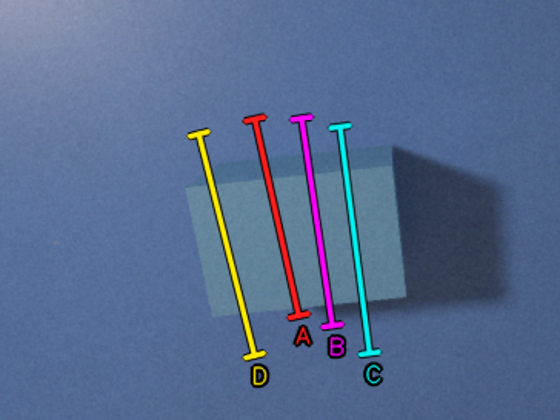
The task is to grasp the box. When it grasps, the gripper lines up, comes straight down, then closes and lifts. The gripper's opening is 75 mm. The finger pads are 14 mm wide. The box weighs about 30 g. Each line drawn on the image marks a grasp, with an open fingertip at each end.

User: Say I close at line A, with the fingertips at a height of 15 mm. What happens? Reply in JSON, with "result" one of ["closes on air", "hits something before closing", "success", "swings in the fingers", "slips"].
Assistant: {"result": "success"}
